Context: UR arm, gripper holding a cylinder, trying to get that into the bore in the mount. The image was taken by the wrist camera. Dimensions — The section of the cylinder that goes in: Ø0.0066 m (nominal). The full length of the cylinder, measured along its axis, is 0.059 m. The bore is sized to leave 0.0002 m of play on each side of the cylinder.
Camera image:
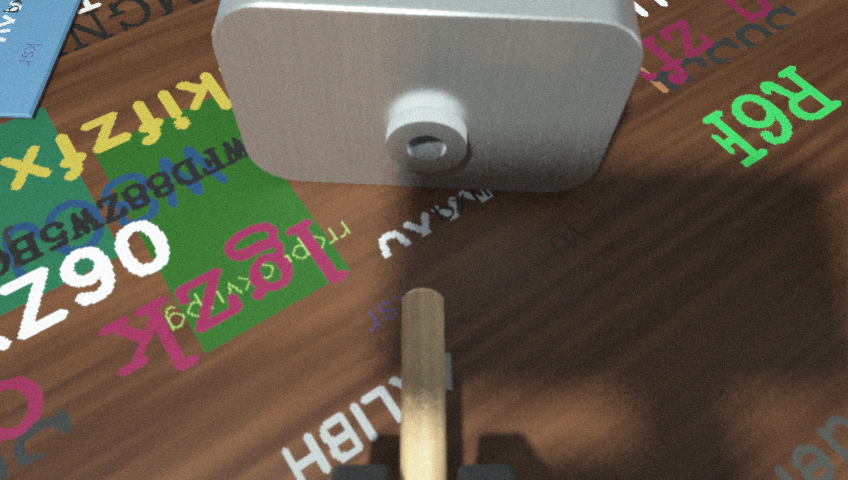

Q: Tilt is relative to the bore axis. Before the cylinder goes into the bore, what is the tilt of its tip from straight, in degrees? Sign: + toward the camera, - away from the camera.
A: +3°
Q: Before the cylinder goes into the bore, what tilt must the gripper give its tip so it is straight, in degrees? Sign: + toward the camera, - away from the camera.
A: -3°
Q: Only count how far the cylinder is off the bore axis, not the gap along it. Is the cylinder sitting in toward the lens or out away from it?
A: out
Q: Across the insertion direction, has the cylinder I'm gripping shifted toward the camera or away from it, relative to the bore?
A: It has shifted away from the camera.
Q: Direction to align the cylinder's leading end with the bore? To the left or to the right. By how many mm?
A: Left, 0.4 mm
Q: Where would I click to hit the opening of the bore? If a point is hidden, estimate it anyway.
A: (426, 148)
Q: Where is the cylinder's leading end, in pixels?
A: (422, 293)
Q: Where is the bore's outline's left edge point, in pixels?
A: (406, 147)
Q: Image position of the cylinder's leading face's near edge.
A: (423, 287)
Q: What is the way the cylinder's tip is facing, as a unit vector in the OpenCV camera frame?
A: [0.00, -0.89, 0.46]
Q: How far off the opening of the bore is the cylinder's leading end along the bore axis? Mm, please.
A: 27.5 mm
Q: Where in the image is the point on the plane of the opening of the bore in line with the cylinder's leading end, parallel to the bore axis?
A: (428, 157)
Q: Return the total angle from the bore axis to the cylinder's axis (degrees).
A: 4°
